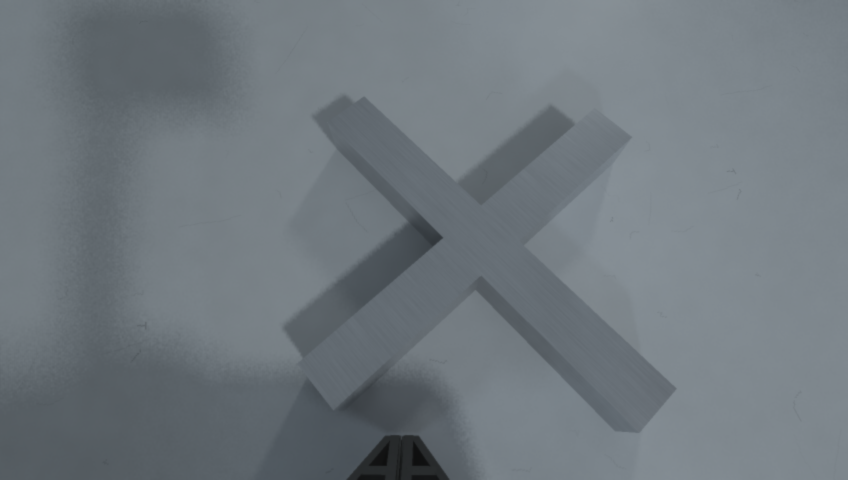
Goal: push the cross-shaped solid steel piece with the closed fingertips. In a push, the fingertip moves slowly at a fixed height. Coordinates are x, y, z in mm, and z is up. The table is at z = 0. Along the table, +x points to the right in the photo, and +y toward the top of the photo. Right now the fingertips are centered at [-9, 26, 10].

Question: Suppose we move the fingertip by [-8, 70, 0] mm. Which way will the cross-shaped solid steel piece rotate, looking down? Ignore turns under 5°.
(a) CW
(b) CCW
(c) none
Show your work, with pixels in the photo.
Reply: The push goes from [402, 452] to [382, 237].
In the photo, it goes mostly up.
The center of mass is at [478, 248].
The push's line passes left of the center of mass.
Pushing up, left of the center of mass, turns it clockwise.
Answer: a
